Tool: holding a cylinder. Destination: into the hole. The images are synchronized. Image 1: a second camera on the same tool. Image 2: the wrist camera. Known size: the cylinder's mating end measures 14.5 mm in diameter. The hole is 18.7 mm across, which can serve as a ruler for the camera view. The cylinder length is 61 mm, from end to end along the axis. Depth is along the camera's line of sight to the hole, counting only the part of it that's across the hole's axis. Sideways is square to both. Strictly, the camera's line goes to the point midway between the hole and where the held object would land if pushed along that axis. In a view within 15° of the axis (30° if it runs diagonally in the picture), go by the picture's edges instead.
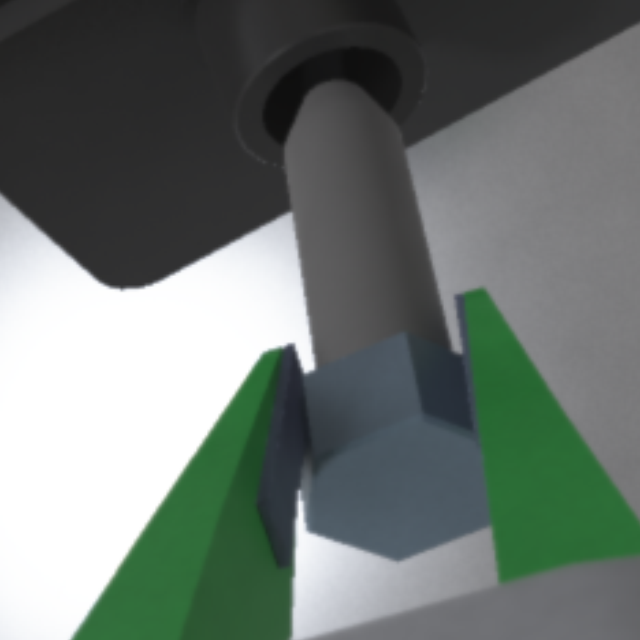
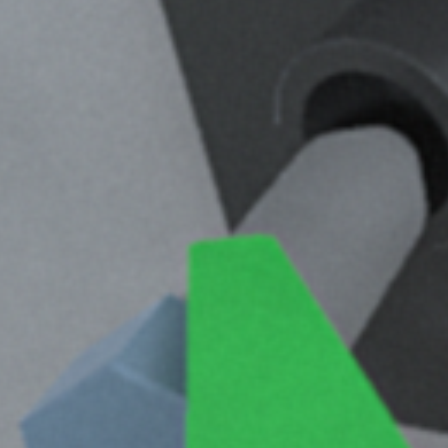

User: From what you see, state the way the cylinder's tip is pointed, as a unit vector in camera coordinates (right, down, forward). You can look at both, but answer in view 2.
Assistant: [0.41, -0.28, 0.87]
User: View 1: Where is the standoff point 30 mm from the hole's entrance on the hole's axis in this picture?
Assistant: [415, 282]
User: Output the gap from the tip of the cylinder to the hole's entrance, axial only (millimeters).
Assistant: 2.8
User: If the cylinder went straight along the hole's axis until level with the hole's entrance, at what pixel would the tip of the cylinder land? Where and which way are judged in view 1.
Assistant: [328, 91]
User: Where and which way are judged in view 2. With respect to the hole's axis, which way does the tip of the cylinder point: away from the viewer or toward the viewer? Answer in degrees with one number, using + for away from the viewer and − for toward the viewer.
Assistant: 15
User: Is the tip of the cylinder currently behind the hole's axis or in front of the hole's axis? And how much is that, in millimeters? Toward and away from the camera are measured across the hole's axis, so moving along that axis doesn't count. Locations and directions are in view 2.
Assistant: 1.4 mm in front
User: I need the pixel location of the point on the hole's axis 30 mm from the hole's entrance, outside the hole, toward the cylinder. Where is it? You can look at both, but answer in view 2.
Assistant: [222, 306]
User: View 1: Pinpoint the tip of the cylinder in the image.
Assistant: [335, 107]
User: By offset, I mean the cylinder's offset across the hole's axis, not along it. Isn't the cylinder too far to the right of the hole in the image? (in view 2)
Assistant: Yes
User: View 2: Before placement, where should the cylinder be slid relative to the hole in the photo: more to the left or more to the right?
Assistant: It should be slid more to the left.
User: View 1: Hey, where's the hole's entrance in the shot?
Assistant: [332, 100]
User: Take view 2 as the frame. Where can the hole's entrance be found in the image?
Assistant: [376, 148]
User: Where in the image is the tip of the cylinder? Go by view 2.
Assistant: [380, 164]
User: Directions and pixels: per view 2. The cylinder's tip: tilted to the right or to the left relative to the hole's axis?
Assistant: left
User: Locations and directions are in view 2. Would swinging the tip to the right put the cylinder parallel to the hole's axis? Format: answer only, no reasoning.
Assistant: yes
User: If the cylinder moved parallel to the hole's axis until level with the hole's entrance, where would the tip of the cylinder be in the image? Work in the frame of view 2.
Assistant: [392, 150]
